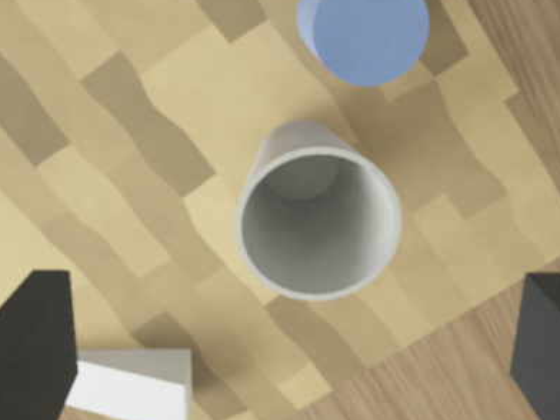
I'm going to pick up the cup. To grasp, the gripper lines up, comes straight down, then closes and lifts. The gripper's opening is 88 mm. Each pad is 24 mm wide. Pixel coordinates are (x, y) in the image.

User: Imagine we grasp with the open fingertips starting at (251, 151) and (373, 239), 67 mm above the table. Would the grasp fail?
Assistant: No.
